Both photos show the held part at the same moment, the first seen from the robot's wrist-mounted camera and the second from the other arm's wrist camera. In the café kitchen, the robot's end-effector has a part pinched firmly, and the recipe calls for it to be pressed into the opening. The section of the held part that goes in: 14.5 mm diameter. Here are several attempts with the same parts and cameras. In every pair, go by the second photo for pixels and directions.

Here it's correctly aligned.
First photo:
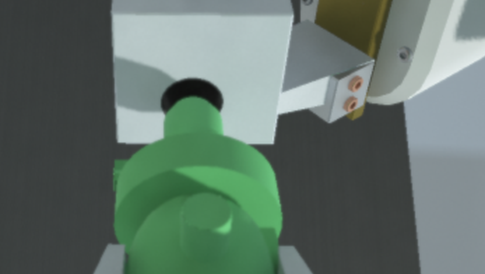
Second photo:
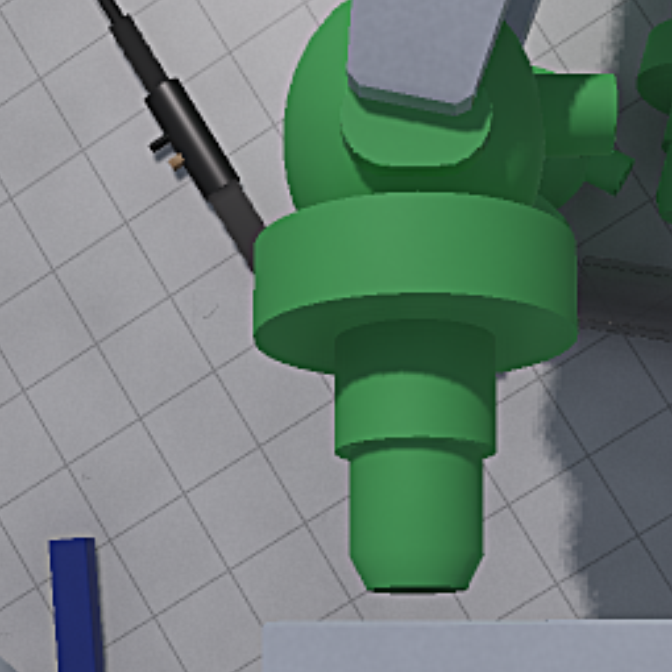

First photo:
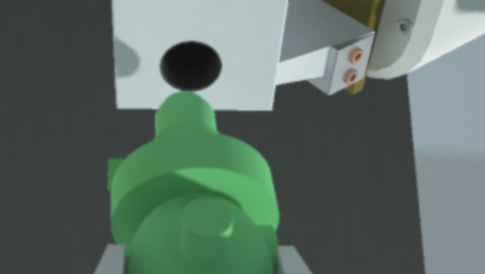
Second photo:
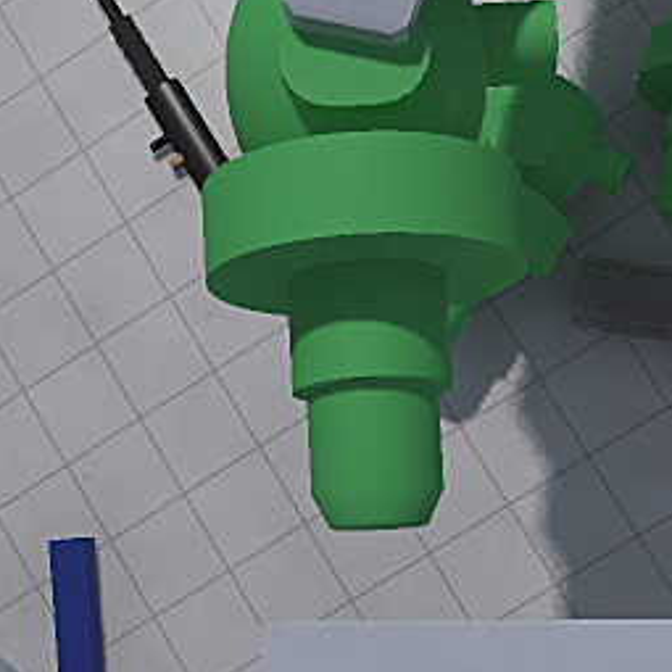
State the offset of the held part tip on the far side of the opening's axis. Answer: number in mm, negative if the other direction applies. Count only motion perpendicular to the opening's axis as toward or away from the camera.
+2
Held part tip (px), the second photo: (379, 526)
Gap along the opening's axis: 12 mm

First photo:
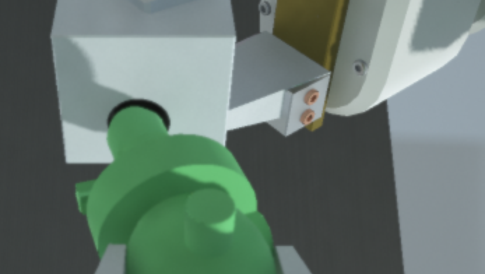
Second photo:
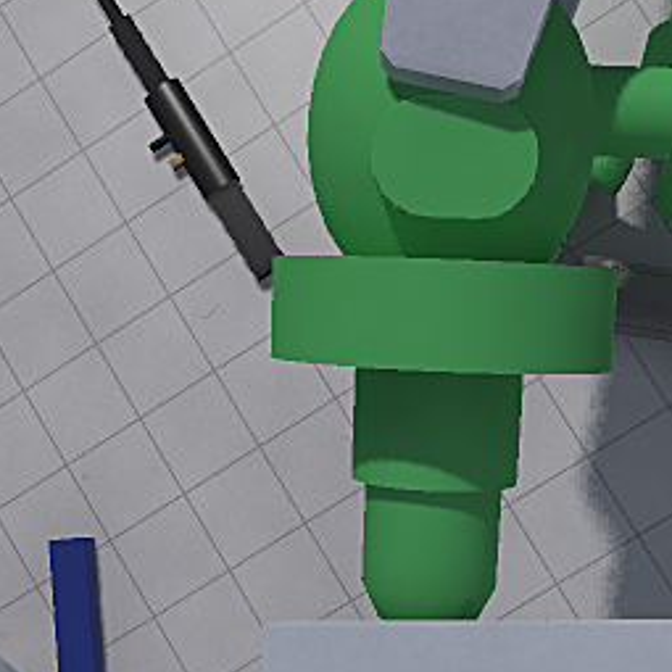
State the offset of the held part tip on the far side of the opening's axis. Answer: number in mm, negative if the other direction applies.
+2
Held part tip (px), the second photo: (427, 616)
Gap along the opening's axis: 2 mm

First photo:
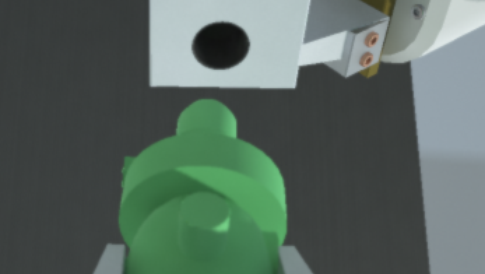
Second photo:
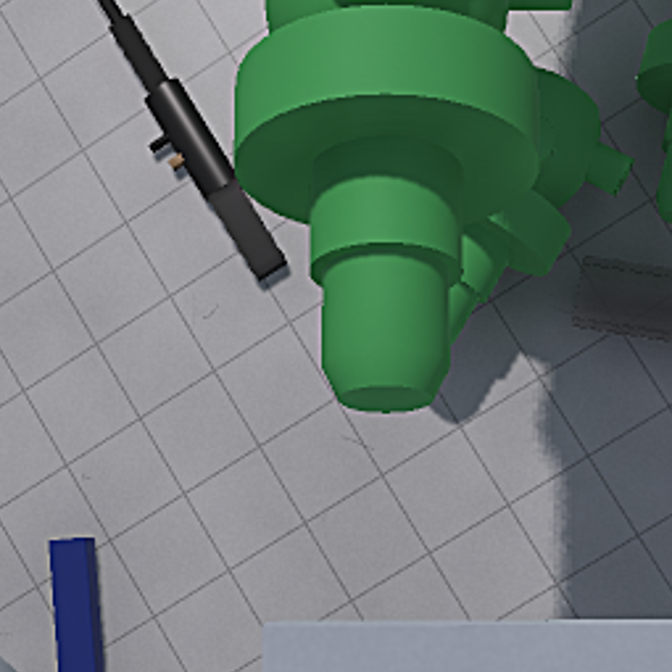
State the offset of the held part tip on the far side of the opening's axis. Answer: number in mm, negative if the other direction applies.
+4
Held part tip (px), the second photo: (385, 399)
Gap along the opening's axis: 26 mm

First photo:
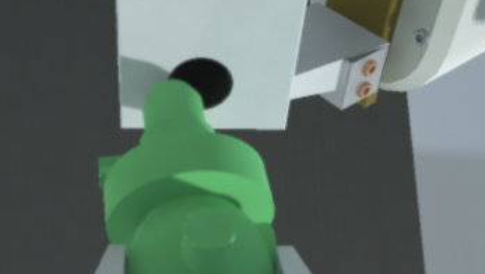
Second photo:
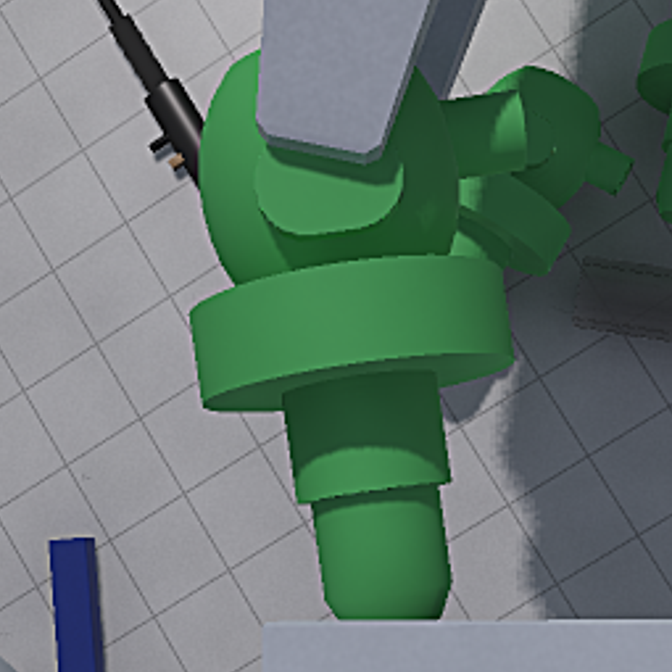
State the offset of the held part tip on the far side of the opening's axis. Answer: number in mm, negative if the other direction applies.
+7
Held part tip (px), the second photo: (393, 625)
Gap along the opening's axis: 1 mm
